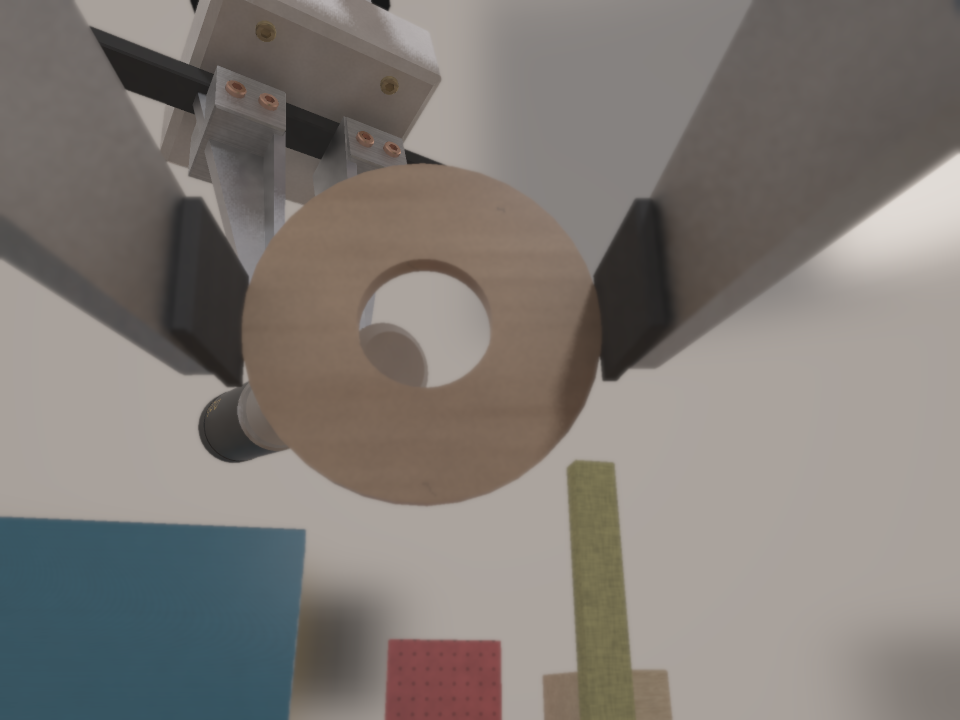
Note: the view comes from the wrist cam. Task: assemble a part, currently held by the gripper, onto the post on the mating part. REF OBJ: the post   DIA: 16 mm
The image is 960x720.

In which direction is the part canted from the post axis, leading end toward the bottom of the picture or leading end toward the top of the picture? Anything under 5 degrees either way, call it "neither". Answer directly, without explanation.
down

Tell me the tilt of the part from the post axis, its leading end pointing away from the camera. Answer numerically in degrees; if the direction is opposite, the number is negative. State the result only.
28

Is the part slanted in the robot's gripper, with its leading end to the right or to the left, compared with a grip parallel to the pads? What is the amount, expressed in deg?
0 degrees

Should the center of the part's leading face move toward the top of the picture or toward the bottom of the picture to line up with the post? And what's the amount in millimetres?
down, 3.2 mm

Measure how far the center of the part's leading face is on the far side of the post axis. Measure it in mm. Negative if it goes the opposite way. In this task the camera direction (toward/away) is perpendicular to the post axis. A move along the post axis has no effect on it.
-2.1

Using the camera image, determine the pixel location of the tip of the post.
[393, 366]

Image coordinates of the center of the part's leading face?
[424, 331]

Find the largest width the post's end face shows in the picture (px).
71 px

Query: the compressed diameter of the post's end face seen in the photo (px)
61 px

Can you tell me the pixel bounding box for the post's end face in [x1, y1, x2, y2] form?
[361, 331, 424, 401]

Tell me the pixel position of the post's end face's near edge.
[364, 378]

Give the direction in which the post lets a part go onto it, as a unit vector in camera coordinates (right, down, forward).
[-0.58, 0.20, 0.79]

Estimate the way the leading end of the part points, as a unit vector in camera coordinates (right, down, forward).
[-0.07, 0.29, 0.96]

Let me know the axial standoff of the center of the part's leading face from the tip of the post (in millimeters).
15.3 mm

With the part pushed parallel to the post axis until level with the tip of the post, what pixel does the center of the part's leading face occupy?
[376, 352]
